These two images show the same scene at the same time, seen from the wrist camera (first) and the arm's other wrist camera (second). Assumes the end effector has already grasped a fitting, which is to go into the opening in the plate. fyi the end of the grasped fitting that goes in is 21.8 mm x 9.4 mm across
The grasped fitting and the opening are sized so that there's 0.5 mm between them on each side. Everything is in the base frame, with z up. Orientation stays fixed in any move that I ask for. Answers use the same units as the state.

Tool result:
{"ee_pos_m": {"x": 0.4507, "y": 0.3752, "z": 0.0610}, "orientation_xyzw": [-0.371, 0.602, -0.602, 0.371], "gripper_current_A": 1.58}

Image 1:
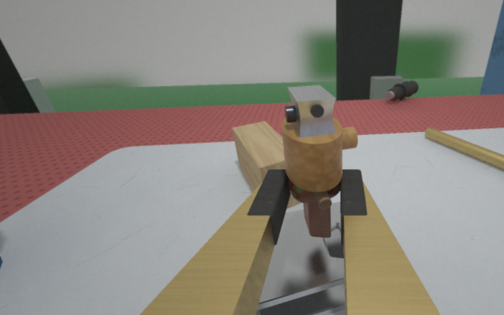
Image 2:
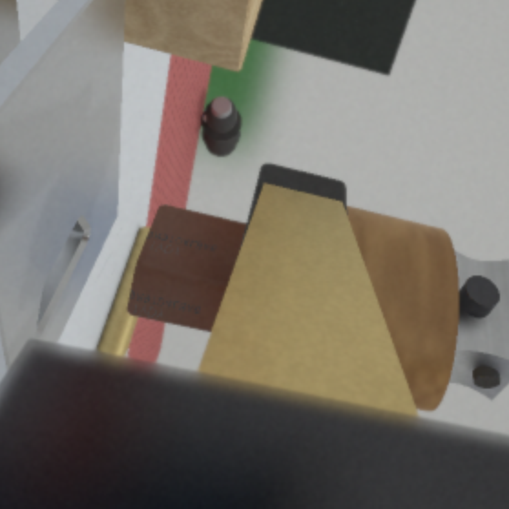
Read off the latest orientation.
[-0.371, 0.602, -0.602, 0.371]

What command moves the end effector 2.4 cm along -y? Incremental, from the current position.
{"x": 0.0000, "y": -0.0240, "z": 0.0000}

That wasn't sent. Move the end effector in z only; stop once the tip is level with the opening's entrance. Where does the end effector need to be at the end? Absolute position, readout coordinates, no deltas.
{"x": 0.4507, "y": 0.3752, "z": 0.0467}
